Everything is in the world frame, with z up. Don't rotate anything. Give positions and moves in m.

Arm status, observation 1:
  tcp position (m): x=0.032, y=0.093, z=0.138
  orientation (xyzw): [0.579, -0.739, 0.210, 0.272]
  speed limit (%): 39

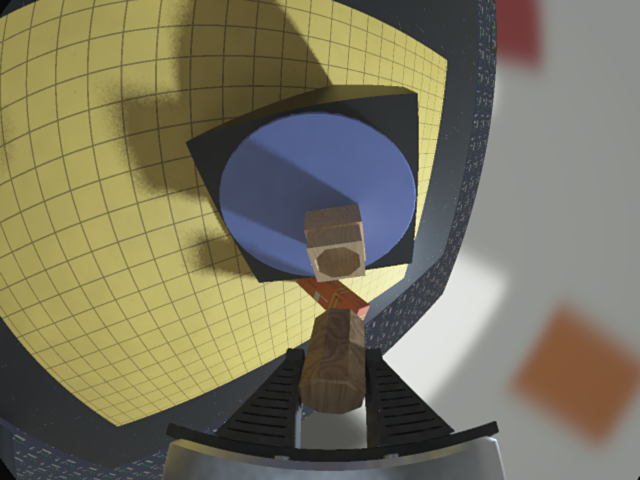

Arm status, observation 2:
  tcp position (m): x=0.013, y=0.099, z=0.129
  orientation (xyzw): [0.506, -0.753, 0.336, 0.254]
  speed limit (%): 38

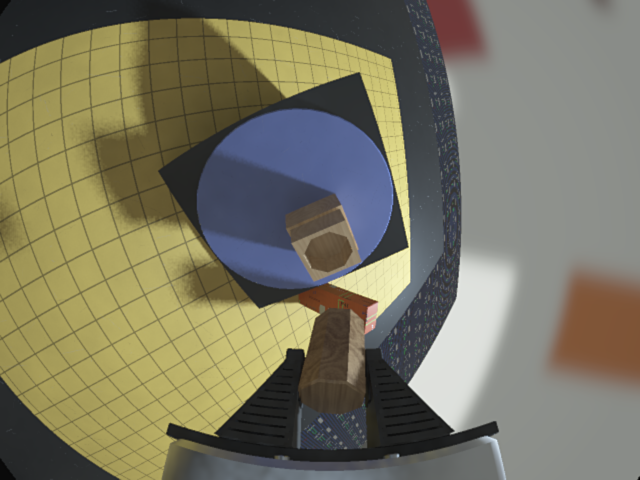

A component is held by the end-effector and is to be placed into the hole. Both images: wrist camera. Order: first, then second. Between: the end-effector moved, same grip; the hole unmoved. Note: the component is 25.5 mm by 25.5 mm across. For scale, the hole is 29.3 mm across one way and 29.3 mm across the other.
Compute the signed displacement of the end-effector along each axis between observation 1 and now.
x=-0.019, y=0.006, z=-0.009

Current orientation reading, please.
[0.506, -0.753, 0.336, 0.254]

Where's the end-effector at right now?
x=0.013, y=0.099, z=0.129
